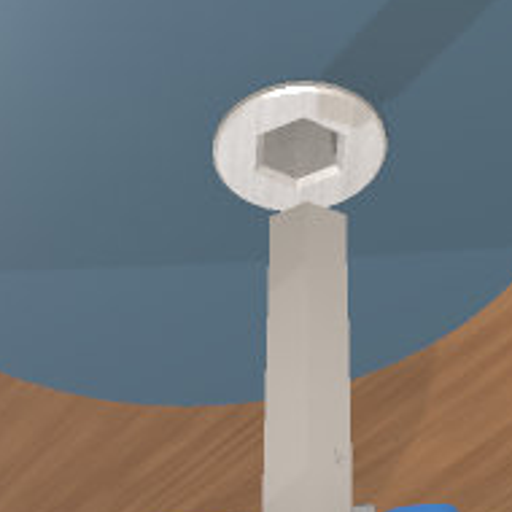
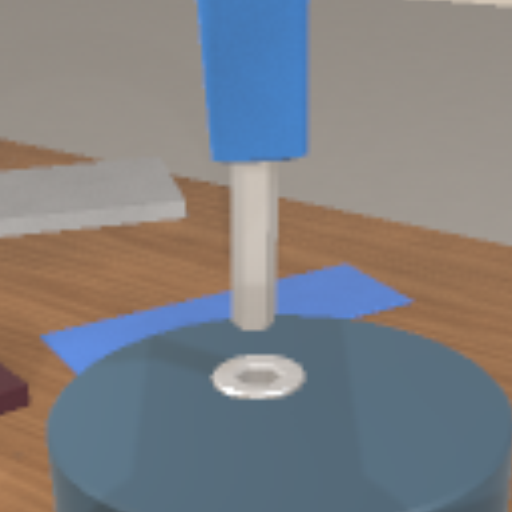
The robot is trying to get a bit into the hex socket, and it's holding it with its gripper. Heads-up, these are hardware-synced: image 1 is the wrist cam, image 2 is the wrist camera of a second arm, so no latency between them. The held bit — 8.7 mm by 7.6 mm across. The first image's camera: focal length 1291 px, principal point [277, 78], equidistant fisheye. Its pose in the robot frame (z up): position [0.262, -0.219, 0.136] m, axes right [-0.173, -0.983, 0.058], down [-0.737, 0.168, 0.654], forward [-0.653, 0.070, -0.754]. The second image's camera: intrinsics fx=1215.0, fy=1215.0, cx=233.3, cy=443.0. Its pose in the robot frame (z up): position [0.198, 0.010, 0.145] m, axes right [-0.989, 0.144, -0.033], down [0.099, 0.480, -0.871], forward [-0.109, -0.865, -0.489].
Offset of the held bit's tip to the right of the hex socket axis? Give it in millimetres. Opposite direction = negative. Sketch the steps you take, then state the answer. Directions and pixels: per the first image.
Tip at [308, 225], hex socket at [300, 154]
Gap along the axis ≈ 11.2 mm
Pushed straight in, it lands at [300, 149]
Its miss has a component of 0.9 px right
Scale that way ≈ 9.25 px/mm
Offset = 0.9 / 9.25 = 0.1 mm
Answer: 0.1

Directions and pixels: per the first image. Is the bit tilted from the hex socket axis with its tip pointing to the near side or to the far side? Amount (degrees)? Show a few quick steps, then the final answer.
Tip at [308, 225]
30 mm back along its center line: [308, 485]
If it were straight, that would be at [334, 478]
The difference has a component of 6.0 px to the far side
At about 5.83 px/mm, that's 6.0 / 5.83 = 1.0 mm
Its tail end leans asin(1.0 / 30) = 2° that way, so its tip points to the near side
Answer: 2 degrees to the near side

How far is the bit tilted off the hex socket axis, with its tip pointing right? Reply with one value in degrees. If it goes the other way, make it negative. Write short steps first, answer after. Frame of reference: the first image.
Tip at [308, 225]
30 mm back along its center line: [308, 485]
If it were straight, that would be at [334, 478]
The difference has a component of 26.6 px left
At about 11.51 px/mm, that's 26.6 / 11.51 = 2.3 mm
Its tail end leans asin(2.3 / 30) = 4° that way, so its tip points right
Answer: 4

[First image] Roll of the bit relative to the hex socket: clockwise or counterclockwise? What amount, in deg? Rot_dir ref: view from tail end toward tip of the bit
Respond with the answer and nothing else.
7 degrees counterclockwise

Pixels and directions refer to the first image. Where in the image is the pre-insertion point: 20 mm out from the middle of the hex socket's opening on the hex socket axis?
[314, 297]

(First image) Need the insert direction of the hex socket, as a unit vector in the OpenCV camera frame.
[-0.06, -0.65, 0.75]

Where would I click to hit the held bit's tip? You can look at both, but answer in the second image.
[253, 322]

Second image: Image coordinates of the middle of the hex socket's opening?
[258, 373]

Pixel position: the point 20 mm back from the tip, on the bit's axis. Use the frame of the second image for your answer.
[254, 229]

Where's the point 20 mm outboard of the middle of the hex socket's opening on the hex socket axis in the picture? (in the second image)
[256, 281]

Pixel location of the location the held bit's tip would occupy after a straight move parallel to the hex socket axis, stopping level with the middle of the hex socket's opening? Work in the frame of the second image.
[254, 373]

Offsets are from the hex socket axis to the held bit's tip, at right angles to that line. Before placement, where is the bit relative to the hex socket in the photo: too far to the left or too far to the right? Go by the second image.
It's too far to the left.
